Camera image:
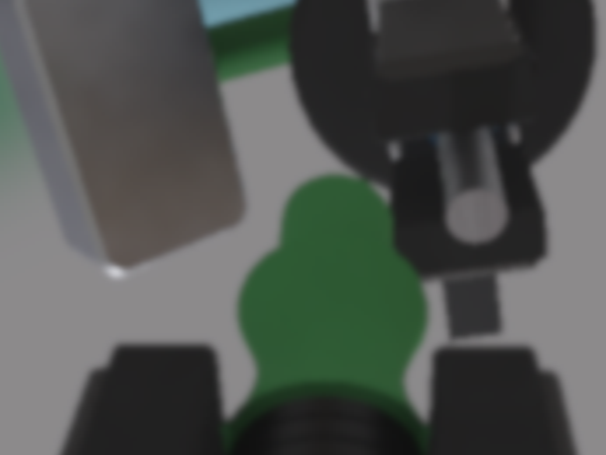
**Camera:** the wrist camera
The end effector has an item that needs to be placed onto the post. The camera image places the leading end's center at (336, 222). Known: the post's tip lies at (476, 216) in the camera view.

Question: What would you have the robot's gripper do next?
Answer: Shift the item 18.8 mm to the right and 8.8 mm further from the camera. Then slide it straight on.
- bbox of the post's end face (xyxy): [447, 189, 506, 242]
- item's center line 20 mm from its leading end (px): (333, 311)
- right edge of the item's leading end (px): (391, 218)
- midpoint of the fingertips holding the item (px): (327, 445)
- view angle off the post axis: 29.3 degrees
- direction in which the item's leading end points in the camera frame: [-0.02, -0.63, 0.78]
